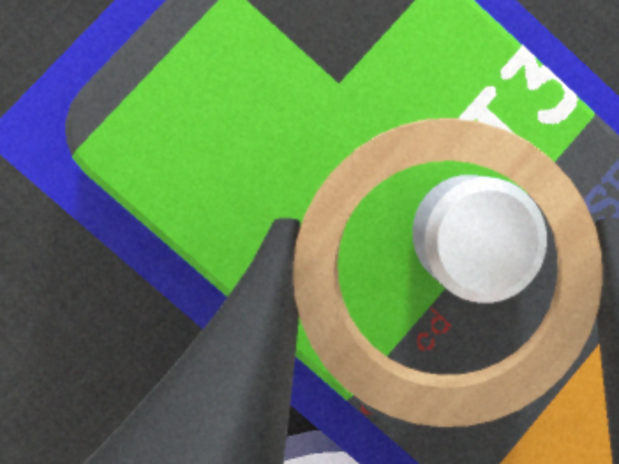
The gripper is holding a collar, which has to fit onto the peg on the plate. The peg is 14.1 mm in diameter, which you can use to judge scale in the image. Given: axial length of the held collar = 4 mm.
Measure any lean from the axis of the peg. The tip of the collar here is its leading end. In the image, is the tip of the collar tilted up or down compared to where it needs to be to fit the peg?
up
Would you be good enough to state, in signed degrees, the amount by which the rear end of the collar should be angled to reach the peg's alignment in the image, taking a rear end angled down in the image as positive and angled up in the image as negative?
-5°
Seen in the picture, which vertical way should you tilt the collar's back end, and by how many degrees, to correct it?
Up, 5°
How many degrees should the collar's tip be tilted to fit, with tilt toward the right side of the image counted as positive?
-9°
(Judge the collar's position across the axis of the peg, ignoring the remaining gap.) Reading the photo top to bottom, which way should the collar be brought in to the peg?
Toward the top
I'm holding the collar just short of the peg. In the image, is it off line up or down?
down
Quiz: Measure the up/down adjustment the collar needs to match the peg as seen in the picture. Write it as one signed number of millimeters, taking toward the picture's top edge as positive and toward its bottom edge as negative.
+2.3 mm
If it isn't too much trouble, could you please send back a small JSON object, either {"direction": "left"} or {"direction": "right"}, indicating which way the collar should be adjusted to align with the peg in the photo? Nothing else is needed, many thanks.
{"direction": "right"}
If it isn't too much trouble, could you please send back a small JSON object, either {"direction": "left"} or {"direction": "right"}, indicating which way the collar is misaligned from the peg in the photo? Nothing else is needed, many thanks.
{"direction": "left"}
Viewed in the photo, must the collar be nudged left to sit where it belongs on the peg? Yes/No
No
